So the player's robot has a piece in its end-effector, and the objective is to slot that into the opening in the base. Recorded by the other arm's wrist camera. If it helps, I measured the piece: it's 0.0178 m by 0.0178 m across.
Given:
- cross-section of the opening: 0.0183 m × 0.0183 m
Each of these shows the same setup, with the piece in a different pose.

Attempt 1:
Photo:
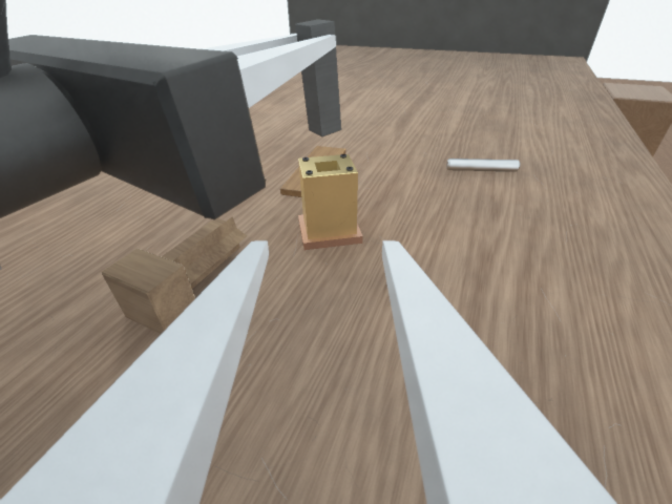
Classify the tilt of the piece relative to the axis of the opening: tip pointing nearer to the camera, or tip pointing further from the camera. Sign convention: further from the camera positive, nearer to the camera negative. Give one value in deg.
2
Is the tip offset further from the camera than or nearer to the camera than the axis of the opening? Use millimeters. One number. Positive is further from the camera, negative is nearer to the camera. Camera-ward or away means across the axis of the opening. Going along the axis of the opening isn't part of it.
5.0
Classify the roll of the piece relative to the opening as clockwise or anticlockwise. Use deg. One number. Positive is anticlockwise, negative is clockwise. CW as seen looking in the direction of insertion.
26
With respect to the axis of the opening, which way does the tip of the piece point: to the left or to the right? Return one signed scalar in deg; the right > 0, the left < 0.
3

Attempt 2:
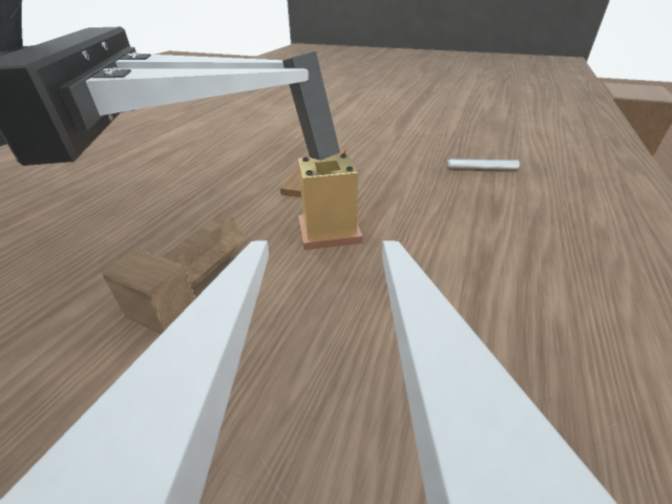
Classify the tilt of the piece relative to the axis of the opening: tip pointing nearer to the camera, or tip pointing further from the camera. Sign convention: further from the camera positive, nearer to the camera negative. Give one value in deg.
-9
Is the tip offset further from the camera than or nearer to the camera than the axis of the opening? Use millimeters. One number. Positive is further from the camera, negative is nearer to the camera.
-0.3
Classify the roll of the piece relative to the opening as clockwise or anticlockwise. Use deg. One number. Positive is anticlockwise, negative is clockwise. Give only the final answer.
22
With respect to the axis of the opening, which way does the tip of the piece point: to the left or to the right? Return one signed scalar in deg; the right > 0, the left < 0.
13

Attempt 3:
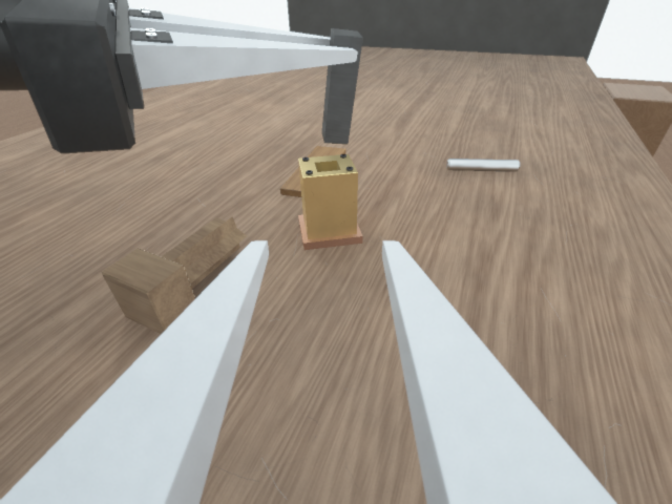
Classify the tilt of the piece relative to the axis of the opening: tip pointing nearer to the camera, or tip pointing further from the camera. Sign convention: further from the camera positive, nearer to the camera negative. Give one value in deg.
3
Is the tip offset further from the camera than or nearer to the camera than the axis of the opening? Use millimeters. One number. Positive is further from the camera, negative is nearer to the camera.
0.4
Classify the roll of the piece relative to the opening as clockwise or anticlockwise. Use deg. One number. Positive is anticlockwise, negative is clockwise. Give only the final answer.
-2
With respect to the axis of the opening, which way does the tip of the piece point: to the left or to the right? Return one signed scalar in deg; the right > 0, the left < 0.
-7

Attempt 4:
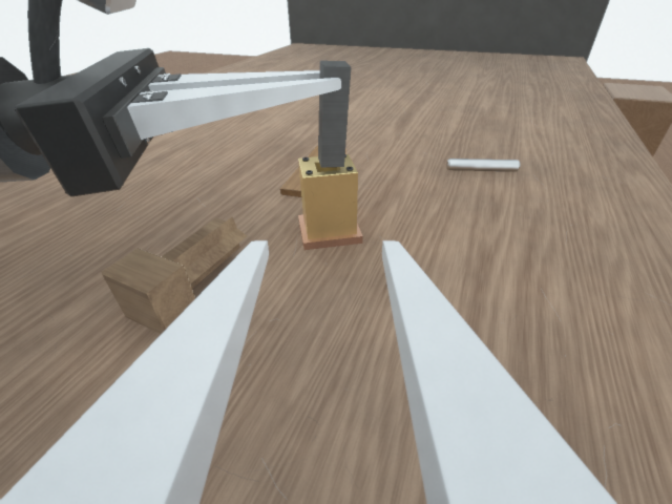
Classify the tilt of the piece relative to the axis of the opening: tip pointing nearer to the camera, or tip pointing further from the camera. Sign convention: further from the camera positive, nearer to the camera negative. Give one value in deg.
0
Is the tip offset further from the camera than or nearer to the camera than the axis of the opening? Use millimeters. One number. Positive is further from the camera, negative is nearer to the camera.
-1.6
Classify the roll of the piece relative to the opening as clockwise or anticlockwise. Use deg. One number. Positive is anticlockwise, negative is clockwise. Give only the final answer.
0
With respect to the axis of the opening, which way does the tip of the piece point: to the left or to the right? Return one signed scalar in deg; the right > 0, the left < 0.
-4
